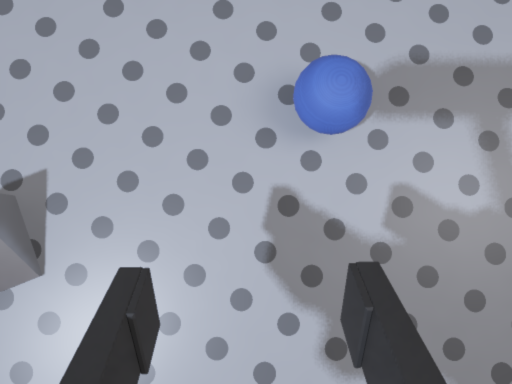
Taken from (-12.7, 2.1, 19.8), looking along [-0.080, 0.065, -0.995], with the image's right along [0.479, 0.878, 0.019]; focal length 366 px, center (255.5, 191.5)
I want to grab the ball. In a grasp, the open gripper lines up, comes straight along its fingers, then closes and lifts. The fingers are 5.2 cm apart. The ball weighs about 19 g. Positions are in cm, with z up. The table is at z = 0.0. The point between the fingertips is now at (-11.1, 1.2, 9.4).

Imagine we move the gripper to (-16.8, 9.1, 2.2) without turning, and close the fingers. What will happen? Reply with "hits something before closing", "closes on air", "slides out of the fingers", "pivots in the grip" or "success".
success
